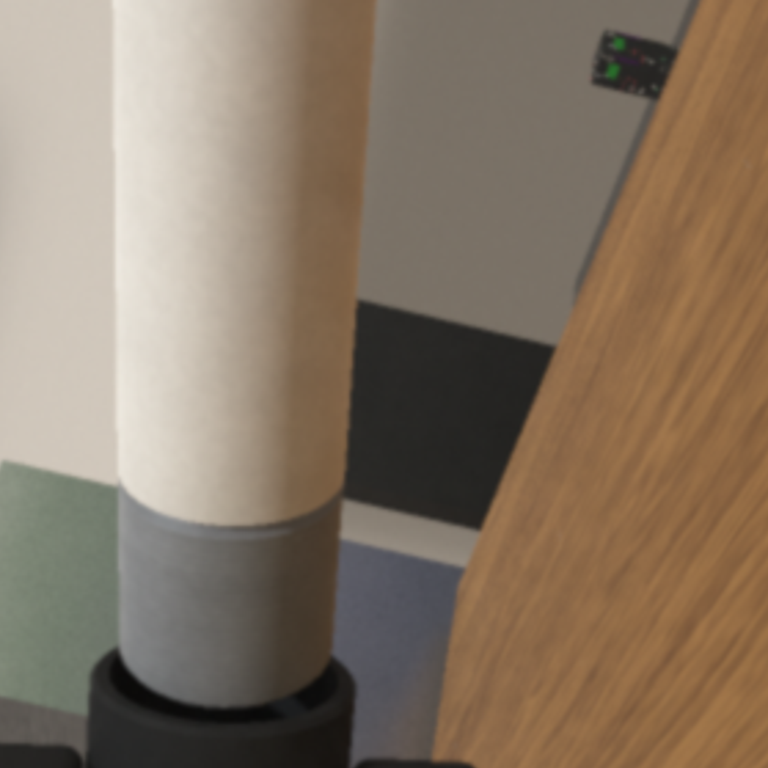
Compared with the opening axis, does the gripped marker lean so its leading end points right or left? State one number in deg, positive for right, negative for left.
2
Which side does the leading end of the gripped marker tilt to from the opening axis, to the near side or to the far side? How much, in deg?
14° to the far side
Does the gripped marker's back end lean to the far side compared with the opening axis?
no
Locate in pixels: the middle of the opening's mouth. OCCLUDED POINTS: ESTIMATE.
(224, 674)
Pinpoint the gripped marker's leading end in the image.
(226, 650)
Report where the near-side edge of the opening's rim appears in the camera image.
(221, 723)
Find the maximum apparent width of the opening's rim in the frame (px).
231
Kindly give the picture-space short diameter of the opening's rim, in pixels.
91
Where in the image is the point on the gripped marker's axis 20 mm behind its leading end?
(234, 395)
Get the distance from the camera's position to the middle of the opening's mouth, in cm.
10.3 cm
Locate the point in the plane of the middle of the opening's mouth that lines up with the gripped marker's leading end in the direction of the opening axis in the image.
(225, 673)
